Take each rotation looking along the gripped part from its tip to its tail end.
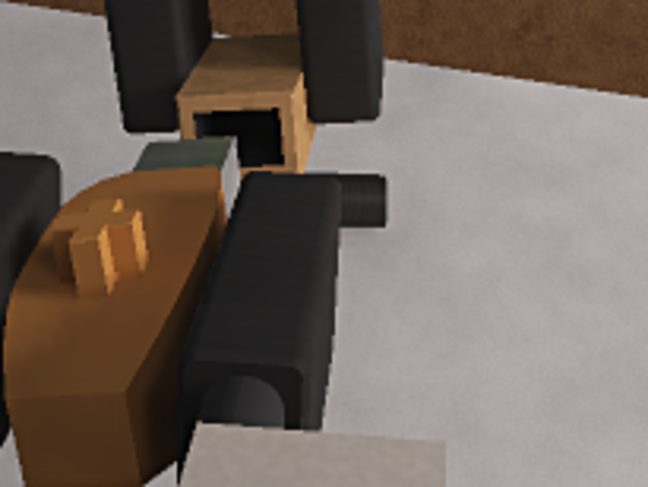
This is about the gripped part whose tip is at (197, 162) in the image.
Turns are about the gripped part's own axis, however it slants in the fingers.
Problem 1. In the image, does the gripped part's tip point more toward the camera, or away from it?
away

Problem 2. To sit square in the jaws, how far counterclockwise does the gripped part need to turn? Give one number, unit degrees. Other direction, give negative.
+9
